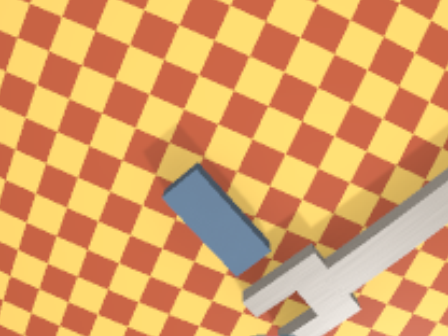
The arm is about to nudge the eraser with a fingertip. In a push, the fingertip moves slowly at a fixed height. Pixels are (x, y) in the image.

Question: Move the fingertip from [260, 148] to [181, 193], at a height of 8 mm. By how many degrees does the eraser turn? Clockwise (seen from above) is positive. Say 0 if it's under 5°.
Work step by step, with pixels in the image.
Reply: In the image, it goes mostly left.
The center of mass is at [217, 220].
The push's line passes above the center of mass.
Pushing left, above the center of mass, turns it counterclockwise.
Answer: -32
